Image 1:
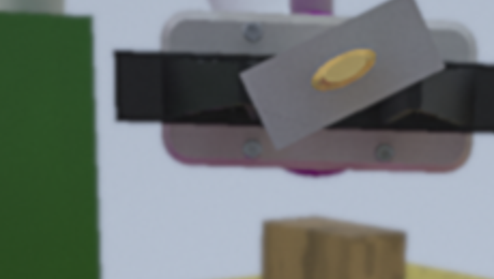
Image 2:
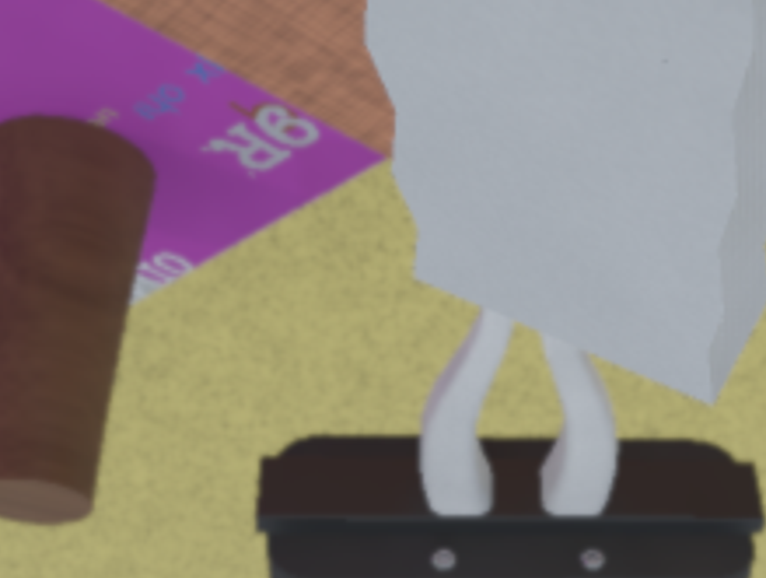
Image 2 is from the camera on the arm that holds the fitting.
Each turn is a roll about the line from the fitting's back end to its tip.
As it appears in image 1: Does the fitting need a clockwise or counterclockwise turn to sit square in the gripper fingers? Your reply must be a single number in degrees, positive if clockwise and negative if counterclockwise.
27.2
